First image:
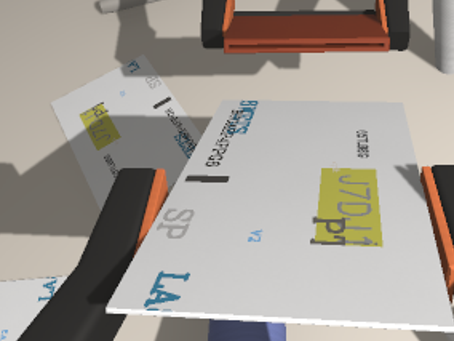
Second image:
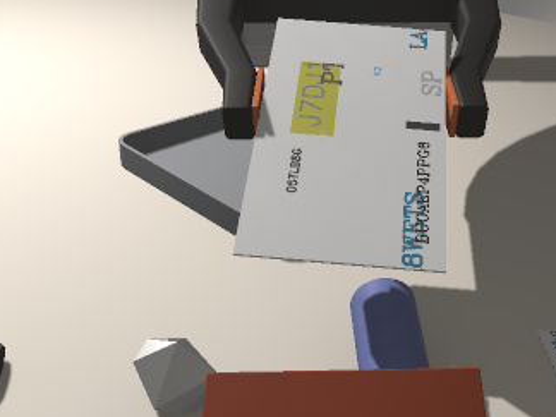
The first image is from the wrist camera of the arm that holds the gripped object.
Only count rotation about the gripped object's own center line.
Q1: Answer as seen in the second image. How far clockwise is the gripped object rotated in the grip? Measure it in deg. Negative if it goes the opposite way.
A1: 1
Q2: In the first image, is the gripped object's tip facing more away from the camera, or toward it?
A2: away
